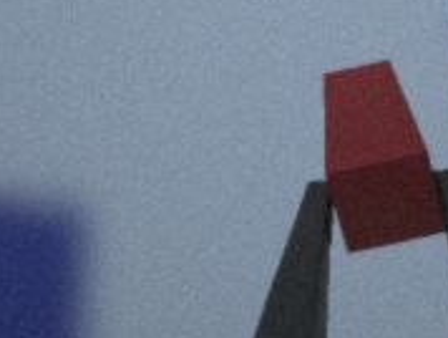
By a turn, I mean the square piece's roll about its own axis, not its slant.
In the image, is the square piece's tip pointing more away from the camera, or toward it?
away
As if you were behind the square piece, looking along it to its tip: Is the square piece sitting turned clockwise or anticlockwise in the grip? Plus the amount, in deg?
anticlockwise, 7°
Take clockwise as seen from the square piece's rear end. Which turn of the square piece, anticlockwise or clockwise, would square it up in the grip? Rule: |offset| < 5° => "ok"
clockwise
